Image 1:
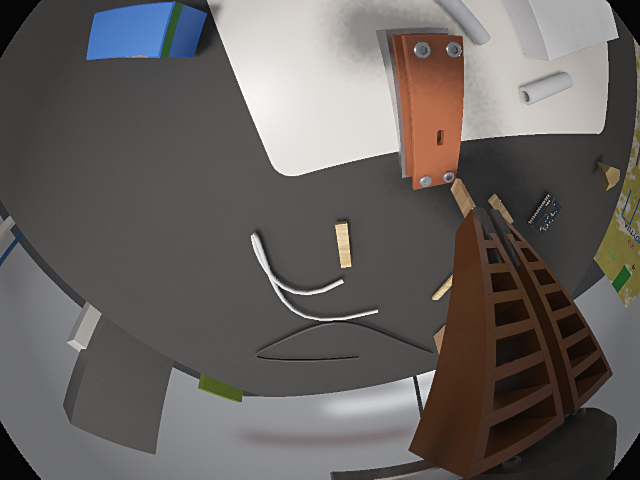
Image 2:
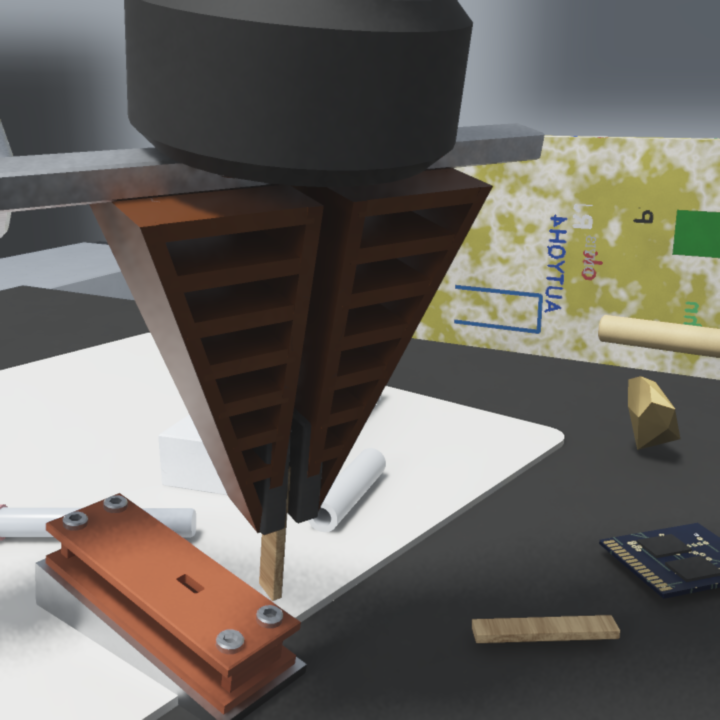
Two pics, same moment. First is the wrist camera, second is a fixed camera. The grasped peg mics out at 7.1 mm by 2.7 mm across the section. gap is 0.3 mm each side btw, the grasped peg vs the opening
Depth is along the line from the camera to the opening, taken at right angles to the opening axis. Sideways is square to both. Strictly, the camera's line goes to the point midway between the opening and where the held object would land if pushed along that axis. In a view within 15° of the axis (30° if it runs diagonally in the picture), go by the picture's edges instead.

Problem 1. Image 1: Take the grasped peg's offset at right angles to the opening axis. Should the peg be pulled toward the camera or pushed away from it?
pulled
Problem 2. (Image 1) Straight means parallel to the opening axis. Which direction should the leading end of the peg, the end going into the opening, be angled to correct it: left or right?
left
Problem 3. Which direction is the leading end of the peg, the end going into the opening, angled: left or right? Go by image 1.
right
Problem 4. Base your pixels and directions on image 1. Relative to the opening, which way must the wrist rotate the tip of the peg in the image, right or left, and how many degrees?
Left, 4 degrees
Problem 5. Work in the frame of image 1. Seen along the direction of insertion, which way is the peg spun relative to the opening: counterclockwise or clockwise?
It's spun clockwise.
